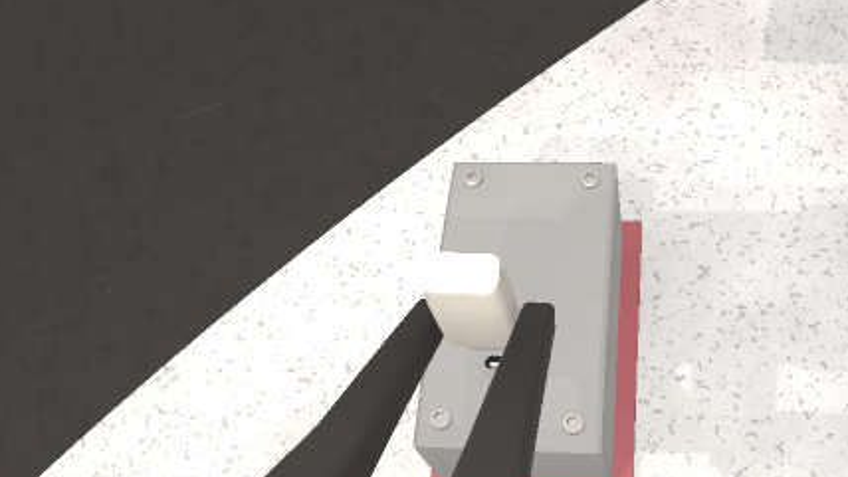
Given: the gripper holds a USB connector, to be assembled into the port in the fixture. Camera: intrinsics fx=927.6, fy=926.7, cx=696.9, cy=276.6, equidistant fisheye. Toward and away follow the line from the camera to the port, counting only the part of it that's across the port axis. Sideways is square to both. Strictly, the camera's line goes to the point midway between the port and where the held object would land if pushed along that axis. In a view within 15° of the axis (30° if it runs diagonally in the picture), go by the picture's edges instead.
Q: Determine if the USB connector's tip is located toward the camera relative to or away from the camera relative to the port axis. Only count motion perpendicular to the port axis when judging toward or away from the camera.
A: toward
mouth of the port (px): x=505, y=362
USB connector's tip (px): x=490, y=344
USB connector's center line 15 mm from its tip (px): x=475, y=309
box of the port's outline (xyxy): [484, 355, 527, 370]
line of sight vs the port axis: 24 degrees
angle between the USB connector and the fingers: 49 degrees
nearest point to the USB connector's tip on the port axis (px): x=493, y=331
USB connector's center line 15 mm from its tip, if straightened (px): x=475, y=309
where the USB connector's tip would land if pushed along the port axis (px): x=503, y=375
